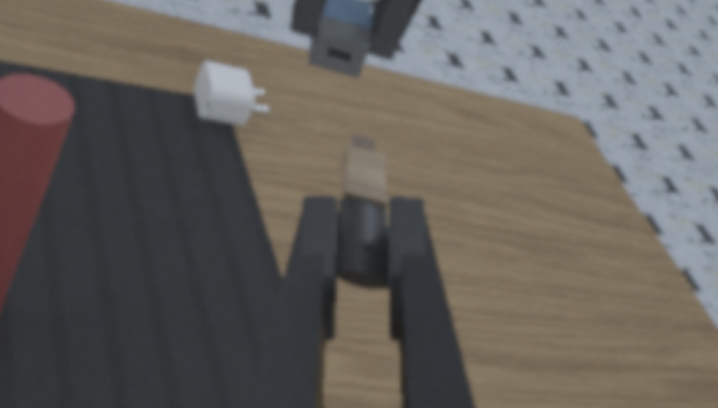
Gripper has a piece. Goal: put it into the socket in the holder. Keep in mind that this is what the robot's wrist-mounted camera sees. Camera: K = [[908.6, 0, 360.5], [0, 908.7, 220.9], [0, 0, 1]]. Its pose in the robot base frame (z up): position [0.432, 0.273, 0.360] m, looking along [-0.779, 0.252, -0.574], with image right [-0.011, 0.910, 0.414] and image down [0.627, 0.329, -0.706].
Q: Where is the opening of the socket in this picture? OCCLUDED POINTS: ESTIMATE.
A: (339, 55)
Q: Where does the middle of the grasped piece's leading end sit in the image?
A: (363, 139)
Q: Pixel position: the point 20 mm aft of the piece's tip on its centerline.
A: (362, 197)
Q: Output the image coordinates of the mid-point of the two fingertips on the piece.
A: (363, 228)
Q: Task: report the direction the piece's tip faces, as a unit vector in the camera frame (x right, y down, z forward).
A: [0.00, -0.64, 0.77]
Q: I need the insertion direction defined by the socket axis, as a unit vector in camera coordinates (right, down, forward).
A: [0.01, -0.62, 0.79]
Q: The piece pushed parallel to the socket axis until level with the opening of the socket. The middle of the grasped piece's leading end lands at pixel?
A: (363, 73)
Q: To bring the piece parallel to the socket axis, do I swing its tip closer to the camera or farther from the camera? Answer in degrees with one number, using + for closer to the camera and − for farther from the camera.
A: -1
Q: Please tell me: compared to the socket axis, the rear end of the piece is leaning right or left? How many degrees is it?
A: 0°
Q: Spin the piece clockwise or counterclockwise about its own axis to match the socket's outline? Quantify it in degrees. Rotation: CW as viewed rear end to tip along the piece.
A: Hard to tell from this view: somewhere between 24° clockwise and 9° counterclockwise. I'd look again from closer, or from another side.
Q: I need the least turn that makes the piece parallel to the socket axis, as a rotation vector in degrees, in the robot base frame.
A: [0, -1, -1]
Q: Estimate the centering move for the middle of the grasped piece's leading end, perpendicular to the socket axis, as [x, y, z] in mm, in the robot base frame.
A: [0.0, -7.1, 1.8]
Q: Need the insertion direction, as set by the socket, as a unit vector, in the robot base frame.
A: [-1.00, 0.00, -0.01]
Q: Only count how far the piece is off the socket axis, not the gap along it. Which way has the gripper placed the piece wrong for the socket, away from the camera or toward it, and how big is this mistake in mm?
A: Away from the camera, 4.4 mm.
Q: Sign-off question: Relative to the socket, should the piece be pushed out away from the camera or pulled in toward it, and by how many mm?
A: In toward the camera, 4.4 mm
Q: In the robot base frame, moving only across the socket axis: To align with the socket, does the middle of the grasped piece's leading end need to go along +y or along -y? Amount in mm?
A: 7.1 mm -y
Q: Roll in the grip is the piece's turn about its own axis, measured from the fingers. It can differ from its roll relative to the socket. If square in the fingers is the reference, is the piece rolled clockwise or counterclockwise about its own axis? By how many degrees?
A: Hard to tell from this view: probably between 37° clockwise and 4° clockwise. I'd look again from closer, or from another side.
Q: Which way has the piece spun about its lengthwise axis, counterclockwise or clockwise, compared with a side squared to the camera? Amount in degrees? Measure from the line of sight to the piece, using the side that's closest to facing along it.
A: Hard to tell from this view: somewhere between 23° clockwise and 10° counterclockwise. I'd look again from closer, or from another side.
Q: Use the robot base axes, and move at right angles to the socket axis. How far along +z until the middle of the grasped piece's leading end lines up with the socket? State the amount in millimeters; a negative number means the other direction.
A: 1.8
